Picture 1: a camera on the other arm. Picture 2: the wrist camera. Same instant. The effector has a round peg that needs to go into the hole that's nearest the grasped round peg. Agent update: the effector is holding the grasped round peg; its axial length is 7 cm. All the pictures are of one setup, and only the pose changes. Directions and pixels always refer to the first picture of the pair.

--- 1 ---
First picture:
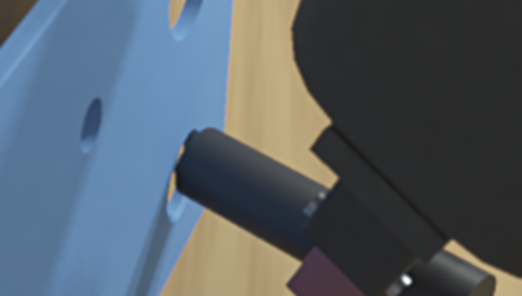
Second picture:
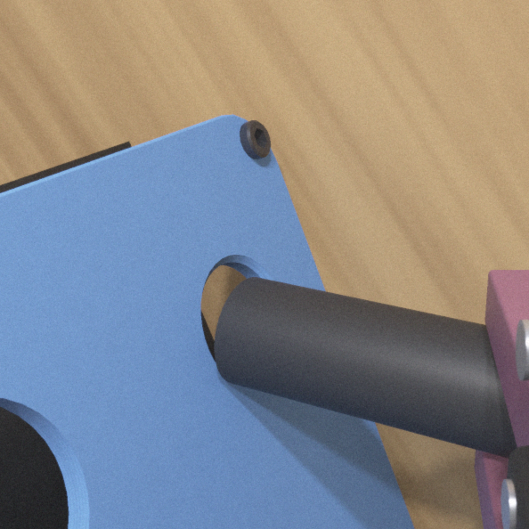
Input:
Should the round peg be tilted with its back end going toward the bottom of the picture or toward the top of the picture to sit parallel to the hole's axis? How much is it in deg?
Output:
Up, 12.7°
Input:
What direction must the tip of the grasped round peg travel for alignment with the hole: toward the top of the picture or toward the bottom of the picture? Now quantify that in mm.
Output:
Down, 4 mm
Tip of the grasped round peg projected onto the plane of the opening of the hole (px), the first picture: (185, 158)

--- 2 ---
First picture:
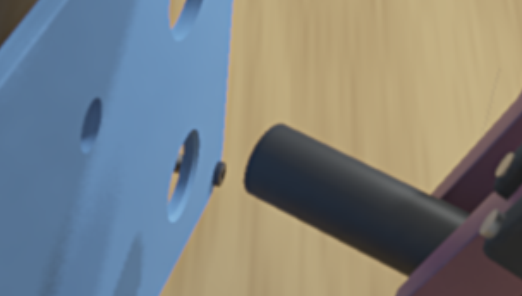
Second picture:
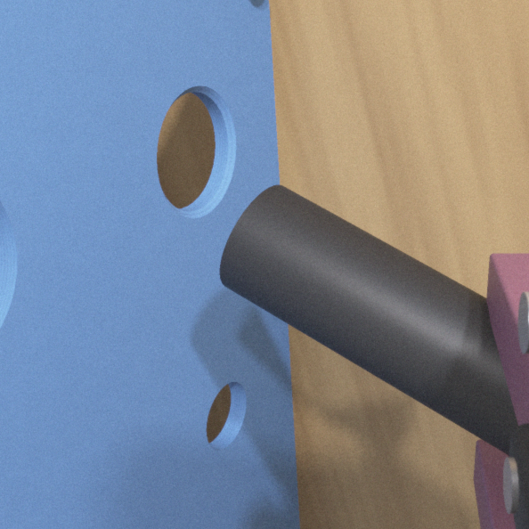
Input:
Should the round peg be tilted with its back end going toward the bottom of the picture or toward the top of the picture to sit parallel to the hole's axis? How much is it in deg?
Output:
Up, 11.7°
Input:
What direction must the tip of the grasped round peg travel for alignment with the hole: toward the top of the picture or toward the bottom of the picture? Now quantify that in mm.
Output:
Down, 8 mm
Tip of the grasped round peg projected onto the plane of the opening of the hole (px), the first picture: (177, 137)

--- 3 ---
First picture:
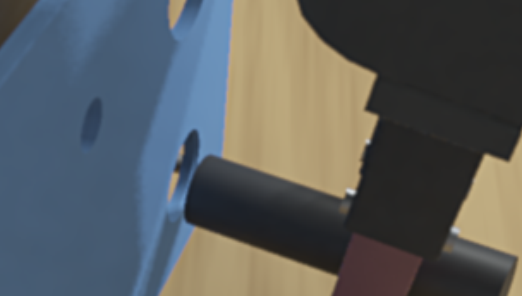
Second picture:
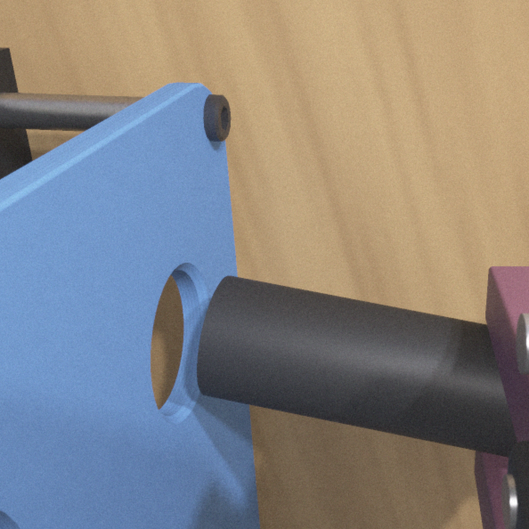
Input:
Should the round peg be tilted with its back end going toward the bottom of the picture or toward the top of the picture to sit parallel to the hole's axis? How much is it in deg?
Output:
Up, 4.3°
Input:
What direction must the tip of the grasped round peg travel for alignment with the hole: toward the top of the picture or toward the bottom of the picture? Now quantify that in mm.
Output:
Up, 2 mm
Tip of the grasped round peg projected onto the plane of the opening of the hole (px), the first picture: (183, 185)

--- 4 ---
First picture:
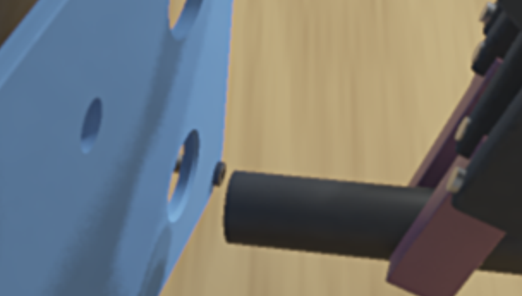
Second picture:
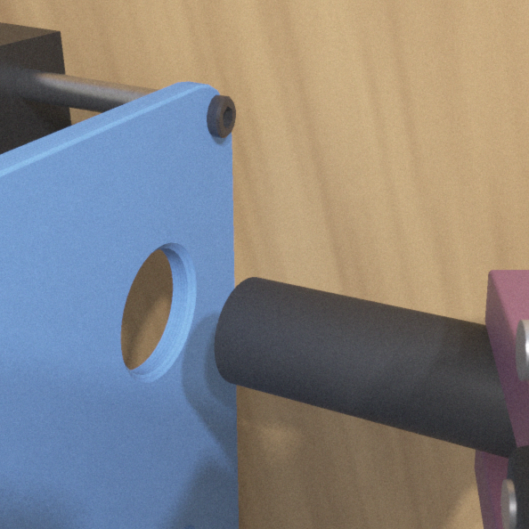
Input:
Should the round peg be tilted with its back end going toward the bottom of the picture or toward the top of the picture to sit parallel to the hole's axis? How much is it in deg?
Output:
Down, 8.4°
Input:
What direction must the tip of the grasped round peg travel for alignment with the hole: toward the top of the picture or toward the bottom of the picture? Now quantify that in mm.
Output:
Up, 4 mm
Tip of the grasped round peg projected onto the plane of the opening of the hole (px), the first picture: (180, 193)

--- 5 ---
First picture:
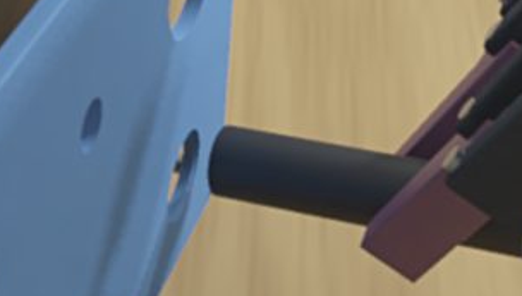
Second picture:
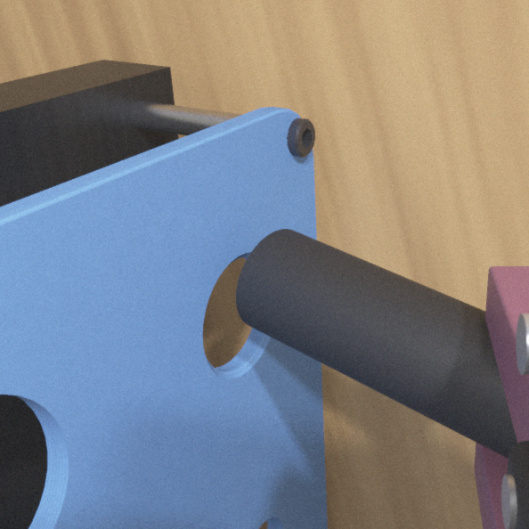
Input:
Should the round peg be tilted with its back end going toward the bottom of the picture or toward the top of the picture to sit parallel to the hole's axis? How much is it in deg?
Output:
Down, 2.8°
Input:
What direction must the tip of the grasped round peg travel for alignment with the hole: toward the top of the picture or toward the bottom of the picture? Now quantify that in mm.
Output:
Down, 5 mm
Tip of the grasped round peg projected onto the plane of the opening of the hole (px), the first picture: (196, 153)
